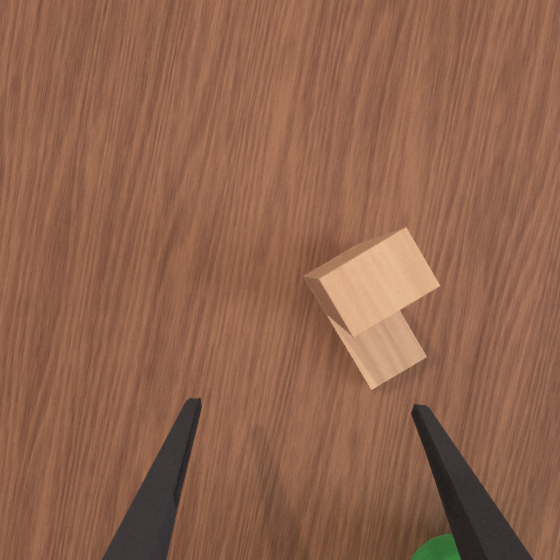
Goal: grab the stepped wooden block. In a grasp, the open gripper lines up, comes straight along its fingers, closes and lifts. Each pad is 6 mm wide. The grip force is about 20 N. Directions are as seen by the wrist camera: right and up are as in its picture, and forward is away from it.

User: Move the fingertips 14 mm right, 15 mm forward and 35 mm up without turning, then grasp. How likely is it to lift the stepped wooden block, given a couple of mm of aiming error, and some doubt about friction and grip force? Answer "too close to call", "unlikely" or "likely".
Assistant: unlikely
